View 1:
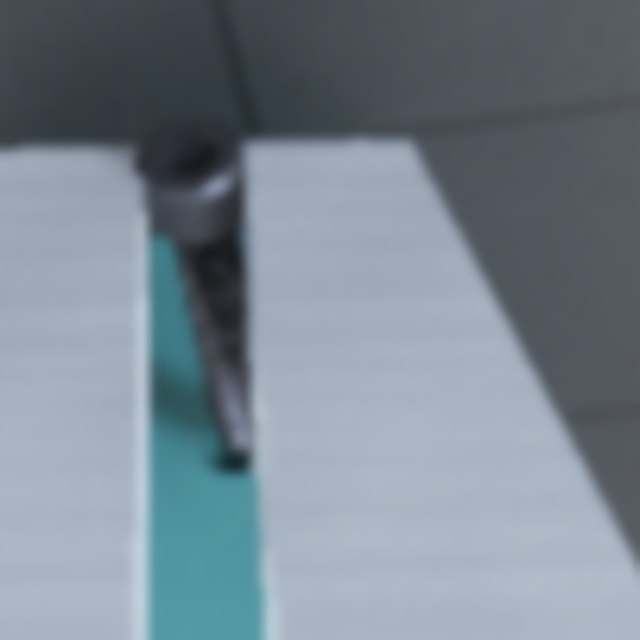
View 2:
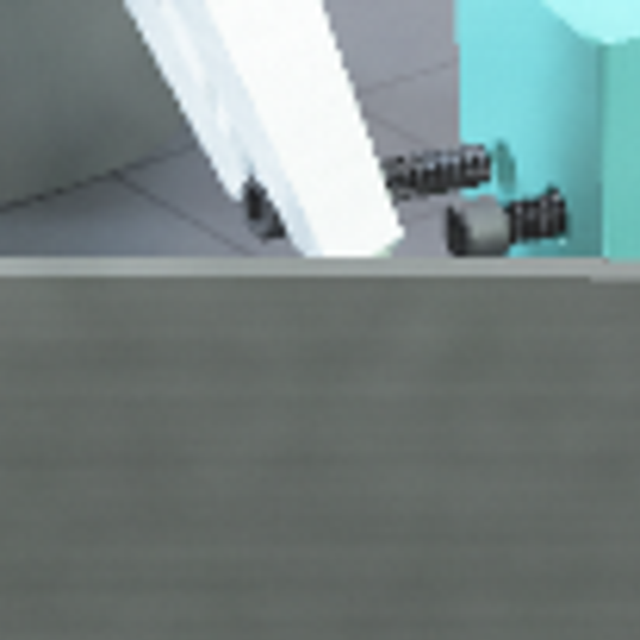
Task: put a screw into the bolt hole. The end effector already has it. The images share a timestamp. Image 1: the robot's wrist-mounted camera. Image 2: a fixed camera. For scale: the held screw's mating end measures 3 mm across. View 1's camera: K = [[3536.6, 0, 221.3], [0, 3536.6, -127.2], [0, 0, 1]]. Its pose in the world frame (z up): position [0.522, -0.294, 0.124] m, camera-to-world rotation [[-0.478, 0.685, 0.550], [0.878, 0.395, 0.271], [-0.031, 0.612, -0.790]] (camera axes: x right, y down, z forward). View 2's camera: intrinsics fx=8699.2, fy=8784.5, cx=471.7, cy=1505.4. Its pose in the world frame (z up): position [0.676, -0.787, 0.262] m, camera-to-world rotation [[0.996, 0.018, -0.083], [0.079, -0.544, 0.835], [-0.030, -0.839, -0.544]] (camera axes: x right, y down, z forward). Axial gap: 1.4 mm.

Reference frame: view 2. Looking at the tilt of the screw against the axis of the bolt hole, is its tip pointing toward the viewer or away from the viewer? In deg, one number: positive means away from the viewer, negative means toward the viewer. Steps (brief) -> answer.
If it were straight, the screw would be seen about 68° from end-on
It's seen about 59° from end-on
Its rear end leans 68 - 59 = 9° toward the viewer, so its tip points away from the viewer
=> 9
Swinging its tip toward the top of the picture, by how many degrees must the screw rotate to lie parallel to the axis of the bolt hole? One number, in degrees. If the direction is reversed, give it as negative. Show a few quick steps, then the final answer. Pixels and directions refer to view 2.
Tip at (481, 163)
10 mm back along its center line: (357, 187)
If it were straight, that would be at (348, 193)
The difference has a component of 4.0 px toward the top of the picture
At about 15.01 px/mm, that's 4.0 / 15.01 = 0.3 mm
Its rear end leans asin(0.3 / 10) = 2° that way, so its tip points toward the bottom of the picture
=> 2
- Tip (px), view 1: (248, 426)
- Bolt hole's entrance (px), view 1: (234, 441)
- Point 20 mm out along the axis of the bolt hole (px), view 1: (228, 108)
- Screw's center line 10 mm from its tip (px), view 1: (215, 281)
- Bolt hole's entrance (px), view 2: (504, 169)
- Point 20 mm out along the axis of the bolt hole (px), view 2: (237, 229)
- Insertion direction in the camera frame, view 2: [0.91, -0.25, 0.34]
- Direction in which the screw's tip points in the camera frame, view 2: [0.85, -0.23, 0.48]
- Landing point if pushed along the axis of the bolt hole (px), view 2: (500, 159)
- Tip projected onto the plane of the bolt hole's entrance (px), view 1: (248, 448)
